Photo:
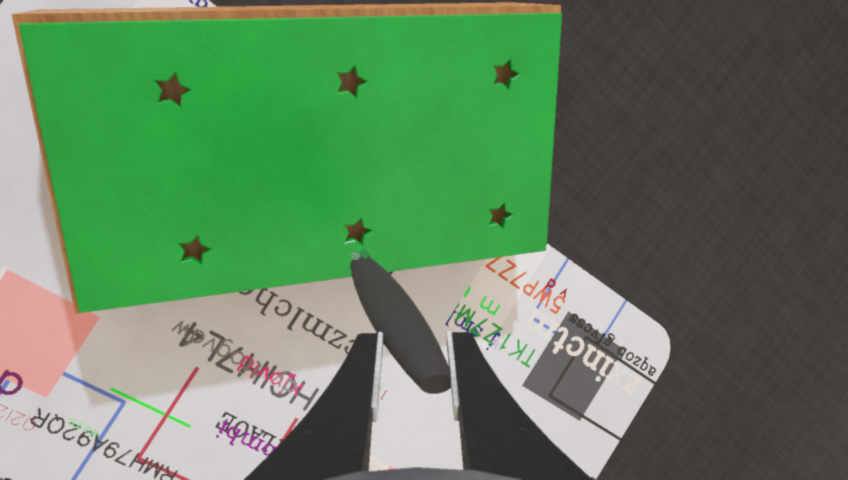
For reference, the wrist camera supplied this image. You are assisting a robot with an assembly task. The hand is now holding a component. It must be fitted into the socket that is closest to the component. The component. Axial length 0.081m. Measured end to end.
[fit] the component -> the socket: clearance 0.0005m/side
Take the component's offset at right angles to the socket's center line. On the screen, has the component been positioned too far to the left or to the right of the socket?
It has been positioned too far to the left.
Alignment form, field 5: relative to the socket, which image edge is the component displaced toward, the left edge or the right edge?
Left edge
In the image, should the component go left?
No
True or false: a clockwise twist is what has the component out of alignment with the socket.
True
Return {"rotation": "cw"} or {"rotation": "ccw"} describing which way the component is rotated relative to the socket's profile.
{"rotation": "cw"}
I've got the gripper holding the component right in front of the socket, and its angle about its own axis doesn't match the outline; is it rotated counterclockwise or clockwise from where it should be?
It's rotated 7.5° clockwise from where it should be.
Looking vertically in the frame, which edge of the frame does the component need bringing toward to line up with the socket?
The top edge
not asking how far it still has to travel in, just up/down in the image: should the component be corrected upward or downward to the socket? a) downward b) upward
b
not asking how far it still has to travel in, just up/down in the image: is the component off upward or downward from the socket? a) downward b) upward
a
